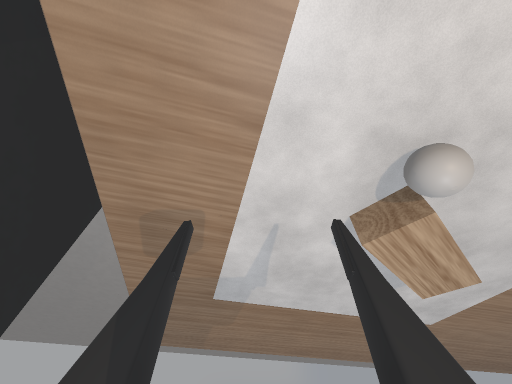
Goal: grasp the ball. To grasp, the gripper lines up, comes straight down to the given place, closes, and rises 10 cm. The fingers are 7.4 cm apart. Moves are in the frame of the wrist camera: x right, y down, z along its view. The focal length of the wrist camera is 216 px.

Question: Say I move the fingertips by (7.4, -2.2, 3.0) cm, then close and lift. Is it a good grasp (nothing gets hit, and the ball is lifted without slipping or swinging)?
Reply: No

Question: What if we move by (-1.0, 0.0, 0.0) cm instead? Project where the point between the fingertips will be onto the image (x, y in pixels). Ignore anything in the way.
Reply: (243, 223)

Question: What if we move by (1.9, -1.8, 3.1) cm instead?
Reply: (288, 190)

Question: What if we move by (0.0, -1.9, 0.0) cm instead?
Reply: (261, 188)

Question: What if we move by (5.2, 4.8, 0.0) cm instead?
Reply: (359, 313)

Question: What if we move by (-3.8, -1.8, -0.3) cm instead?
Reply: (189, 190)

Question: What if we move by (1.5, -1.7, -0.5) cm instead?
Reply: (291, 191)

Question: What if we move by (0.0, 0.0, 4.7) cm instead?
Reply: (260, 214)
